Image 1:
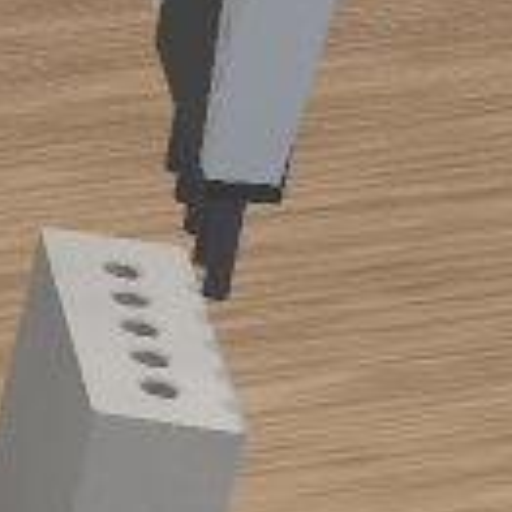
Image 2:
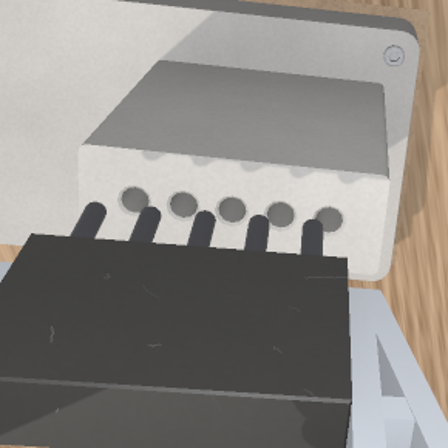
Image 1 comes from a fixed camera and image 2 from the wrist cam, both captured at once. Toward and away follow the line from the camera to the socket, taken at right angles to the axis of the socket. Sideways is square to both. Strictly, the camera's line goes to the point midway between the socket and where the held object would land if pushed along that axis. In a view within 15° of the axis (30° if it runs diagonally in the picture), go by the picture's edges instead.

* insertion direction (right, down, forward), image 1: [-0.15, 0.91, 0.39]
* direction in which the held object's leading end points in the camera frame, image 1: [-0.08, 0.90, 0.43]

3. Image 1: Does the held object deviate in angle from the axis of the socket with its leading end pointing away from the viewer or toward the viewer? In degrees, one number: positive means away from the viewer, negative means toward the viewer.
4

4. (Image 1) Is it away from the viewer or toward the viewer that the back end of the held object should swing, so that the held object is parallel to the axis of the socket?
away
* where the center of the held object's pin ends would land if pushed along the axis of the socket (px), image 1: (172, 323)

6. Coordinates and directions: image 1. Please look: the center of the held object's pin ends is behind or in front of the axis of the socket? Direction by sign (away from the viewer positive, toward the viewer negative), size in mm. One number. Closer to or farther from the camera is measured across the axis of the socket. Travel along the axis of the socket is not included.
3.3

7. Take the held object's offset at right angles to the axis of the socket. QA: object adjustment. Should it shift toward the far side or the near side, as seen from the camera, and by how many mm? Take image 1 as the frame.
Near side, 3.3 mm

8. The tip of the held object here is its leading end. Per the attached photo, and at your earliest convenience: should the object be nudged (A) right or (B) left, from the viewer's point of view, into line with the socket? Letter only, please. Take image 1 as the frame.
B

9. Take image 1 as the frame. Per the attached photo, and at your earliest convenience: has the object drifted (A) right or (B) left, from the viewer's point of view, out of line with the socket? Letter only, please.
A
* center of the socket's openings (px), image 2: (231, 211)
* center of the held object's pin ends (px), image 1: (195, 229)
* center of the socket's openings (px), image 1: (140, 326)
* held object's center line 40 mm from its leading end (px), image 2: (153, 409)
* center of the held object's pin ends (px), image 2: (205, 219)
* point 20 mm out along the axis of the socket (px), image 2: (210, 271)
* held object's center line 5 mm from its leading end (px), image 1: (202, 192)
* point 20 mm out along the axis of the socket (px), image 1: (177, 175)
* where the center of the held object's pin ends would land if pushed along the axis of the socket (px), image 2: (219, 186)

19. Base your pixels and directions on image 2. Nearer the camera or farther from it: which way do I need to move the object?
Farther from it.

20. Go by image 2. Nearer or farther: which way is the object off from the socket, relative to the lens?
Nearer
